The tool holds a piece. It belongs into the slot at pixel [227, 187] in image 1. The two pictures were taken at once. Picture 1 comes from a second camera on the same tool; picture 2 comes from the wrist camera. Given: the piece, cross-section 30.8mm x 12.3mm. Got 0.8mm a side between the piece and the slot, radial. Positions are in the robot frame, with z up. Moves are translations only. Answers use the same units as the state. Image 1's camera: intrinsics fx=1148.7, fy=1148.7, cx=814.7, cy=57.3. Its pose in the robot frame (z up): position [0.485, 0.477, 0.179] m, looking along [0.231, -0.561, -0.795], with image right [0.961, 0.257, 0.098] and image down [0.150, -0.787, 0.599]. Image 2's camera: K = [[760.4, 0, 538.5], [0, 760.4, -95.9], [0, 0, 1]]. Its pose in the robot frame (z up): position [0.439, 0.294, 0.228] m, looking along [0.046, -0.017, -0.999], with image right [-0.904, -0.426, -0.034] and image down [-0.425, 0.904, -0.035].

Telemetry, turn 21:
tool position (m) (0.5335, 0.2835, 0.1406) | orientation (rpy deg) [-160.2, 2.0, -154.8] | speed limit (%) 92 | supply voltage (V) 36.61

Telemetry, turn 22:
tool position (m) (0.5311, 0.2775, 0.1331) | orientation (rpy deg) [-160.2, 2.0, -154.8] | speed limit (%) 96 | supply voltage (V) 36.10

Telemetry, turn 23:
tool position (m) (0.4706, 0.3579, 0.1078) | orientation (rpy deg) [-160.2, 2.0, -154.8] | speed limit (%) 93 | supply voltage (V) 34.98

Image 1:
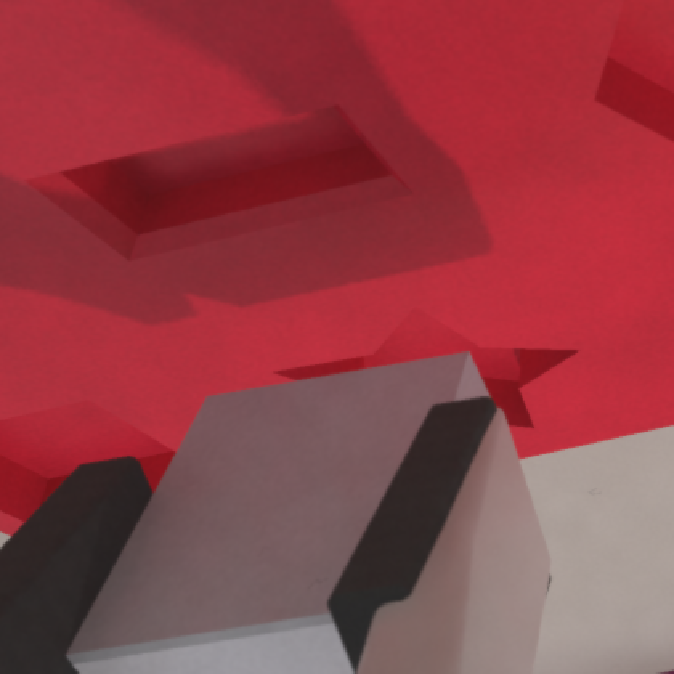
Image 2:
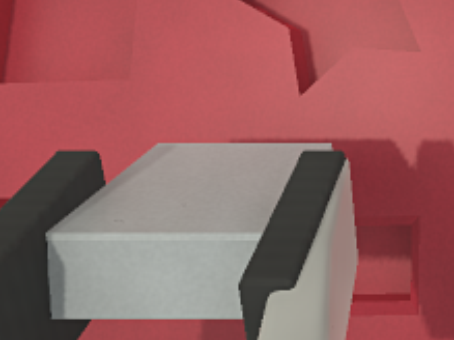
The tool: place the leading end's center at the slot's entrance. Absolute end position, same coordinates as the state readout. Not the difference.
(0.4522, 0.3745, 0.0916)
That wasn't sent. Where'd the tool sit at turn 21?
(0.5335, 0.2835, 0.1406)
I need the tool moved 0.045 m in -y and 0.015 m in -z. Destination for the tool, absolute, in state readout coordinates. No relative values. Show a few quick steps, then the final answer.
Now at (0.4706, 0.3579, 0.1078)
Move by (0.0000, -0.0450, -0.0150)
x: 0.4706 + 0.0000 = 0.4706
y: 0.3579 - 0.0450 = 0.3129
z: 0.1078 - 0.0150 = 0.0928
=> (0.4706, 0.3129, 0.0928)
